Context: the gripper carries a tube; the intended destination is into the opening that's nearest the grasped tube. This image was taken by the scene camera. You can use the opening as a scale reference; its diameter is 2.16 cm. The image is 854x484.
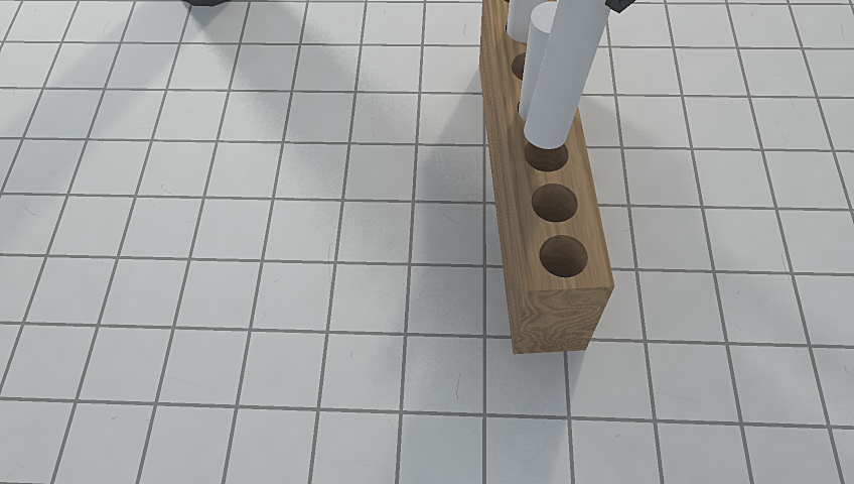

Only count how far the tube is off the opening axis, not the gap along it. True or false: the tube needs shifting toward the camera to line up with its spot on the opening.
False
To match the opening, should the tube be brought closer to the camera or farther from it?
Farther
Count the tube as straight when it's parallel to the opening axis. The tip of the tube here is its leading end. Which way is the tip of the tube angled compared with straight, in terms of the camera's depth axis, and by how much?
Toward the camera, 7°
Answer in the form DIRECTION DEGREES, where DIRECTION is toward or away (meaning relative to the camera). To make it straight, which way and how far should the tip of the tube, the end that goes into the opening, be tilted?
away 7
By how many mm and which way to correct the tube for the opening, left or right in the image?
2 mm right
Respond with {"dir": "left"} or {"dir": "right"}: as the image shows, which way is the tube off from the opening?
{"dir": "left"}
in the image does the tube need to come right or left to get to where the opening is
right
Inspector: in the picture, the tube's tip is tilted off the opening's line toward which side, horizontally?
Left
